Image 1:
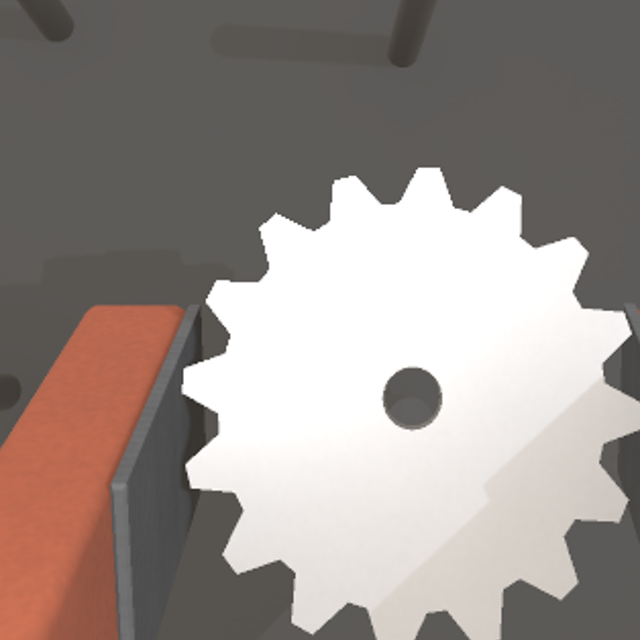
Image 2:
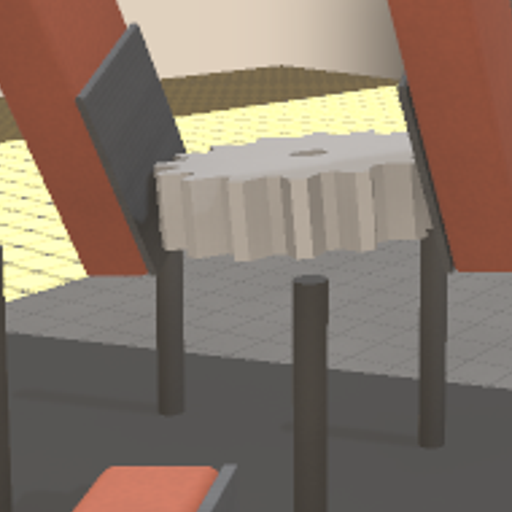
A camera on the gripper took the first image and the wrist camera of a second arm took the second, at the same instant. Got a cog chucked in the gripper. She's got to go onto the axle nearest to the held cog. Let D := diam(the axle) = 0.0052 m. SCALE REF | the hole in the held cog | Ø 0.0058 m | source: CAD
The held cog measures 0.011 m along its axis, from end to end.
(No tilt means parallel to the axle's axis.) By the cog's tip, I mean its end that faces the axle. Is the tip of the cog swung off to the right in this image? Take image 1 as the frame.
Yes.

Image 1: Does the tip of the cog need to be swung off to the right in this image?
No.

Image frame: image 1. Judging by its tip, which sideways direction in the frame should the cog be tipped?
Left

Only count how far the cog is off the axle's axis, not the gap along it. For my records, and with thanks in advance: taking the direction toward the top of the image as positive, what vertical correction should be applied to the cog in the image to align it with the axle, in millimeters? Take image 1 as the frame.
-2.8 mm
